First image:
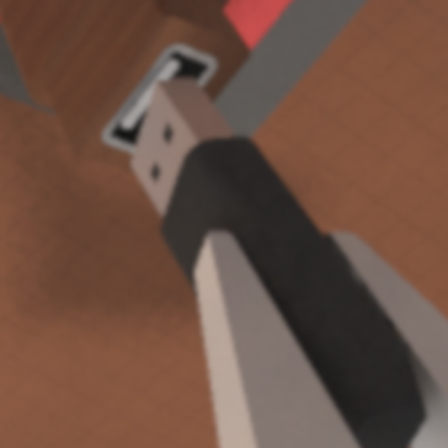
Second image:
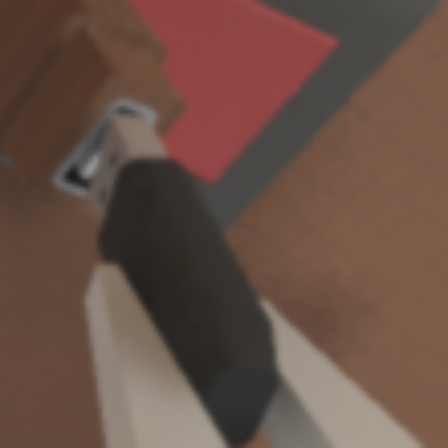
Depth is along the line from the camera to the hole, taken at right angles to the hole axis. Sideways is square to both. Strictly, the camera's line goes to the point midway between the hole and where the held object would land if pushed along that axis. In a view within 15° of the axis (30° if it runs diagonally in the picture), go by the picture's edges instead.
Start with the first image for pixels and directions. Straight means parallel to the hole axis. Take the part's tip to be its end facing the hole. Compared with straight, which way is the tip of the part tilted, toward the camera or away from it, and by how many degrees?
Toward the camera, 6.0°

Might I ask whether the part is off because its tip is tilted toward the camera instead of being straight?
Yes

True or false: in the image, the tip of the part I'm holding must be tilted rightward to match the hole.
True

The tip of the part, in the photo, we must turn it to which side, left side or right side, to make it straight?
right

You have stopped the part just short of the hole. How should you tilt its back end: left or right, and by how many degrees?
Left, 3.6°

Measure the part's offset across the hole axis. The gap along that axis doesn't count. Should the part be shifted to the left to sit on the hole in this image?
No

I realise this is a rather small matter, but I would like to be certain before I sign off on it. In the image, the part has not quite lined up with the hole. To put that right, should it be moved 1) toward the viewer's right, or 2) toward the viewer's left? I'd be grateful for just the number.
1

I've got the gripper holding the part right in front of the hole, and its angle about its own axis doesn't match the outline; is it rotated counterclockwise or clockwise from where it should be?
It's rotated 22.8° counterclockwise from where it should be.

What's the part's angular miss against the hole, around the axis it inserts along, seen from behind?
22.8 degrees counterclockwise

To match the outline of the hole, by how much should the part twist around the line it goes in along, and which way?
Clockwise, 22.8°.
